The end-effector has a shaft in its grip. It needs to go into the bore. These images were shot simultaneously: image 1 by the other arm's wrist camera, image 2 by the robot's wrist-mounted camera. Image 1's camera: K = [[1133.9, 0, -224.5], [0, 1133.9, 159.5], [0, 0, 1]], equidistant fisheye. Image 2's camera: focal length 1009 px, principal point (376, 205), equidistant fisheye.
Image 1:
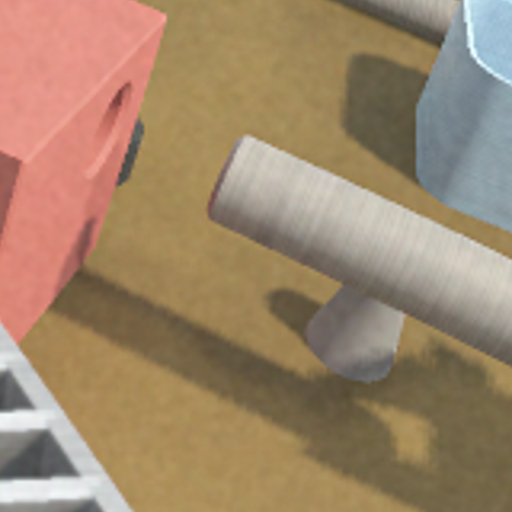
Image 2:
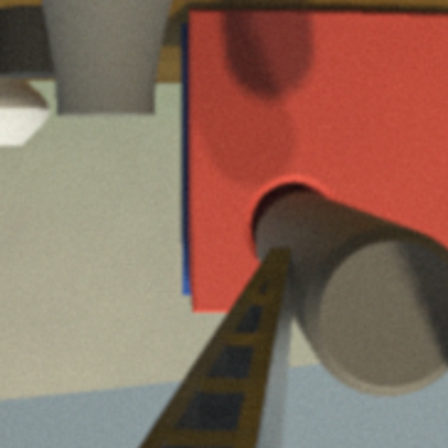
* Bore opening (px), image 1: (109, 130)
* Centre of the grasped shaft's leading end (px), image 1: (222, 175)
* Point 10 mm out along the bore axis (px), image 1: (139, 144)
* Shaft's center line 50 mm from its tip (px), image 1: (380, 249)
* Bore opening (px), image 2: (294, 225)
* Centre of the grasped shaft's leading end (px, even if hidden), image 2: (303, 240)
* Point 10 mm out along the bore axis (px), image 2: (298, 228)
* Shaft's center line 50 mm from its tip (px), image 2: (328, 261)
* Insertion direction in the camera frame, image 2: [-0.19, -0.05, 0.98]
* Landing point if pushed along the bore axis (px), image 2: (289, 230)
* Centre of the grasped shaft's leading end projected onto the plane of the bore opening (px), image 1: (112, 124)
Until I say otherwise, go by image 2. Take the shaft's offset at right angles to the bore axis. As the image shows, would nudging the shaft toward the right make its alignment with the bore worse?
No
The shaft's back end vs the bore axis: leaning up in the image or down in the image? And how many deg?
0°
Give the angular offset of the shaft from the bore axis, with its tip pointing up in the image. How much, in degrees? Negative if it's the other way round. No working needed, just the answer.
0
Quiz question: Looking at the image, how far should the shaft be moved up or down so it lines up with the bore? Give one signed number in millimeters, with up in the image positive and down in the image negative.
+1.3 mm
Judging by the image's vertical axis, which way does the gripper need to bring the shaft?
Up
